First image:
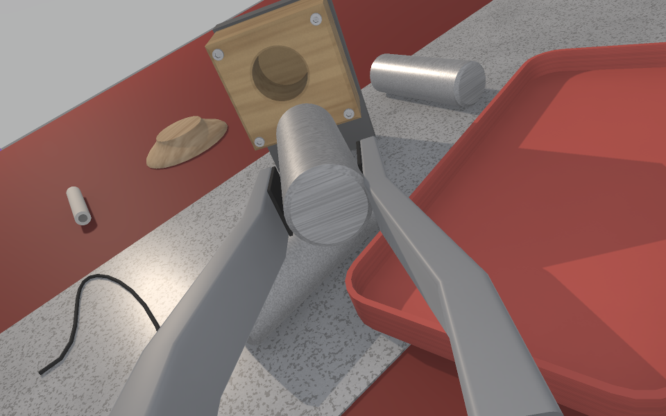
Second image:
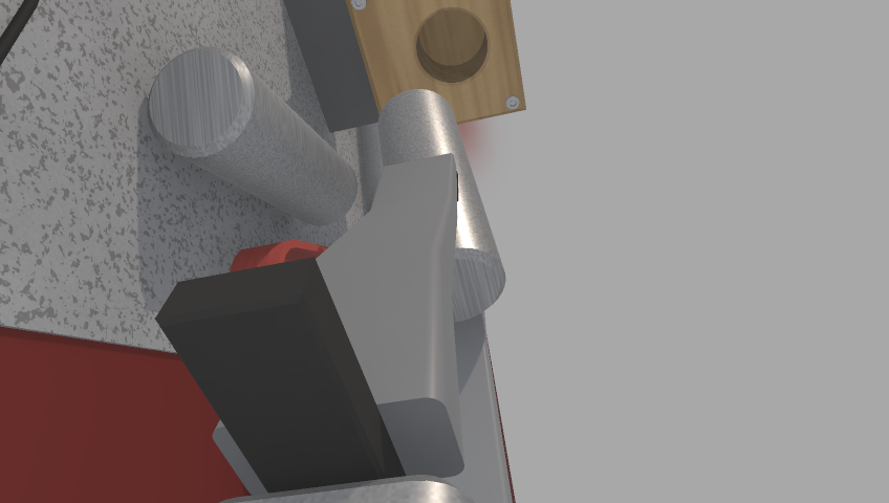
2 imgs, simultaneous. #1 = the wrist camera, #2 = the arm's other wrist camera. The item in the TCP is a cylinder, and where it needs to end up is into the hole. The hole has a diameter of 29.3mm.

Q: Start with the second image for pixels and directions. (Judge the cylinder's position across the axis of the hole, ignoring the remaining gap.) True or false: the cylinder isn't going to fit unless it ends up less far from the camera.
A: True
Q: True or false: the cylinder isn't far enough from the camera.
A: False
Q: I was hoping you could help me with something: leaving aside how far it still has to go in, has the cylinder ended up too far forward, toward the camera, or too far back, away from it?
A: back
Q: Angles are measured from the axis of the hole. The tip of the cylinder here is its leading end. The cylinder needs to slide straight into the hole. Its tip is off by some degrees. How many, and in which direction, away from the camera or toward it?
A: 9 degrees, toward the camera.
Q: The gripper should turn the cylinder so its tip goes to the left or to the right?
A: So the tip goes to the right.
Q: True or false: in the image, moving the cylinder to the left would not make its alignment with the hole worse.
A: False
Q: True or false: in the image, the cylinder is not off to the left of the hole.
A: False
